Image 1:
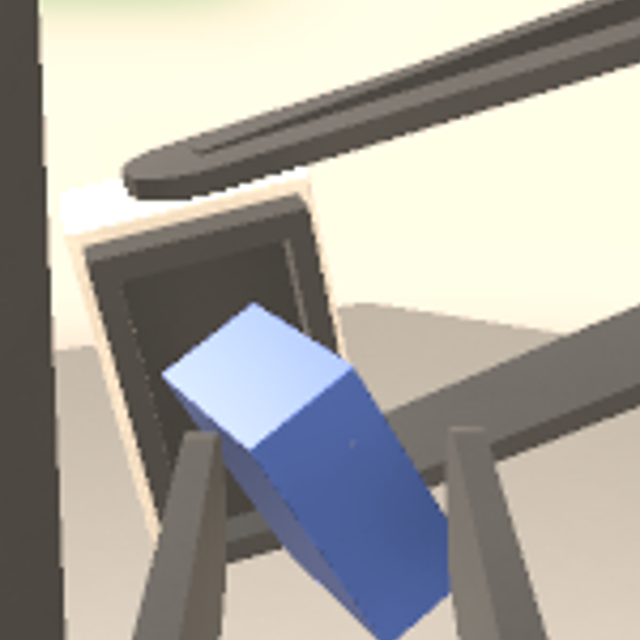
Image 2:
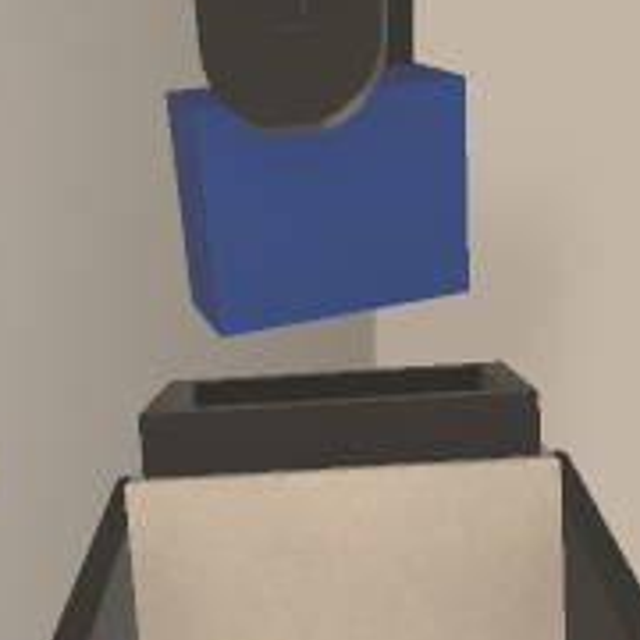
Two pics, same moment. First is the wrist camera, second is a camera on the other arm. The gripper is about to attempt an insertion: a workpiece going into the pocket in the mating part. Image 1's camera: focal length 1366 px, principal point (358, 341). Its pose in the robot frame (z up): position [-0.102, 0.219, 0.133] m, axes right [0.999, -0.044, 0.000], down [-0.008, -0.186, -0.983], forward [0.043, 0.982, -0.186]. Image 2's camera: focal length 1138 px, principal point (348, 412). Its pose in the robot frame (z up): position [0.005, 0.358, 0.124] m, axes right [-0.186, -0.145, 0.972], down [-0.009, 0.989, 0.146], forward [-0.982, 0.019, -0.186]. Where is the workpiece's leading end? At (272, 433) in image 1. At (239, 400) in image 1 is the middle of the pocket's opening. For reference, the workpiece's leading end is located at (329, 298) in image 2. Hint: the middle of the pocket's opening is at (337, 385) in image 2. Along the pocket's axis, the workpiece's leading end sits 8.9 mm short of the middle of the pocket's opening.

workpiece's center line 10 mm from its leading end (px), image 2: (322, 198)
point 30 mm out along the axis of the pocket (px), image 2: (319, 79)
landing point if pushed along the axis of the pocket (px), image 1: (257, 398)
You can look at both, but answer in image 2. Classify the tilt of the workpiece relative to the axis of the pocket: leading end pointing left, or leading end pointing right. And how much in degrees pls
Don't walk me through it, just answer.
1° right
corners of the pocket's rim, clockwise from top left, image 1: (119, 282), (288, 239), (347, 507), (193, 551)
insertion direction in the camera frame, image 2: [0.06, 0.98, 0.17]
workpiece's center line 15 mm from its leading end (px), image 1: (341, 490)
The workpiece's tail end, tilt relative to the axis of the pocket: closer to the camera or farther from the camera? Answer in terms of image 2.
closer
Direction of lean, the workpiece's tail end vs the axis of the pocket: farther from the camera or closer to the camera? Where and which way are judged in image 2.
closer
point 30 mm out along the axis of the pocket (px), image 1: (291, 538)
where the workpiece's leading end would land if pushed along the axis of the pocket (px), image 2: (334, 388)
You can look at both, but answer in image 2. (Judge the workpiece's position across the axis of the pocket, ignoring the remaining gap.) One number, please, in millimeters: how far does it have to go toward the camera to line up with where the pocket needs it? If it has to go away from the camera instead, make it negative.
-1.9 mm
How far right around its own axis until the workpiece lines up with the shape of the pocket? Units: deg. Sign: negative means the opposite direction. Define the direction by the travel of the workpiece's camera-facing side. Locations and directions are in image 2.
-19
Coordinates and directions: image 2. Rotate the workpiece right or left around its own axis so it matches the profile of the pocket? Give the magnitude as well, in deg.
19° left
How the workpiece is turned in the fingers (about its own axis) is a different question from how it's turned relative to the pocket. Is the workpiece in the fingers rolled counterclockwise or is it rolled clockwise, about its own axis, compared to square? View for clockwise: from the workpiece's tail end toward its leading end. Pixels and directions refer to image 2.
counterclockwise
